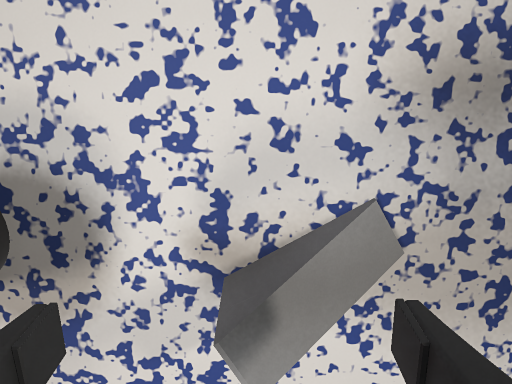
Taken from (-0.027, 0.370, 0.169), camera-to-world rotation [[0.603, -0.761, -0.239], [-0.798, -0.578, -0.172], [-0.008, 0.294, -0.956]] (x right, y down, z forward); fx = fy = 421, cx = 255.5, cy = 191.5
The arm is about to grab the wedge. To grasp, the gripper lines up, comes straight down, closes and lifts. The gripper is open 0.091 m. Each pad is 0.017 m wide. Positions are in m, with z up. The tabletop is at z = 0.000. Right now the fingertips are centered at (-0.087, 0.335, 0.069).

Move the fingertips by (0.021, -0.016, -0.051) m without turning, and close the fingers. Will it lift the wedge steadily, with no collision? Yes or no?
No

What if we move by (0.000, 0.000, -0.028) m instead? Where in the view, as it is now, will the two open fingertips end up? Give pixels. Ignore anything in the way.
(99, 278) and (367, 275)

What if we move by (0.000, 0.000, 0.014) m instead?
(37, 362) and (409, 358)
